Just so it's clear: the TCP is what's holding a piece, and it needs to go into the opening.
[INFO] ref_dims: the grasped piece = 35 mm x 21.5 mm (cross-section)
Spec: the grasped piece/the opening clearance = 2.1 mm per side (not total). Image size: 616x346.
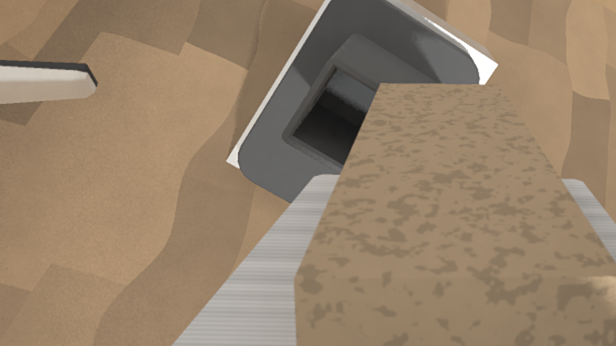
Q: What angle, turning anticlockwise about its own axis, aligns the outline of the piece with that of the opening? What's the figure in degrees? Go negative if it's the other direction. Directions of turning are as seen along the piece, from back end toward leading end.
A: -33

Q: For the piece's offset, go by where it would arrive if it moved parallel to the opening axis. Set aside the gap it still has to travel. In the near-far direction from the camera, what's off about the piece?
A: It's too near the camera.

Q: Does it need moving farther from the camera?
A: Yes.

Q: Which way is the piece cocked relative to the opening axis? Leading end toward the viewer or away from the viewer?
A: Away

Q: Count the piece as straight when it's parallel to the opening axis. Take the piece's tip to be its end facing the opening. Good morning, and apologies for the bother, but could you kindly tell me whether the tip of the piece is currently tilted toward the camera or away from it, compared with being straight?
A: Away

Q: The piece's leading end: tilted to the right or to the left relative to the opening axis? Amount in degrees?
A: Right, 1 degree

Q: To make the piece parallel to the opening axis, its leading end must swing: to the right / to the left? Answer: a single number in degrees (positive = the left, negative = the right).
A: 1
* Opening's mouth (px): (367, 135)
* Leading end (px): (439, 119)
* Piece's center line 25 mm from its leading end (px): (441, 145)
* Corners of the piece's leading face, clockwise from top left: (380, 83), (499, 84), (496, 153), (381, 153)
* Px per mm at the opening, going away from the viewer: 3.1
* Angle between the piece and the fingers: 28 degrees
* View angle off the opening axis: 20 degrees
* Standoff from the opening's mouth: 6.2 mm
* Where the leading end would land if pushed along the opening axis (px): (439, 113)
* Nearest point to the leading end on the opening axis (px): (365, 142)
